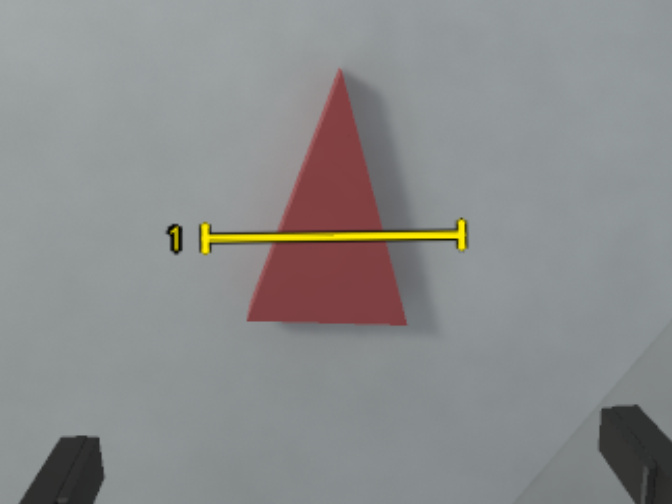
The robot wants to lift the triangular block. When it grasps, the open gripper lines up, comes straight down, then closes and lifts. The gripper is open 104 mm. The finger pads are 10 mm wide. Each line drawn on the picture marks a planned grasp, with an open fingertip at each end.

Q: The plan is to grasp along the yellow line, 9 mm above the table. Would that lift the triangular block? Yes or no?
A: Yes
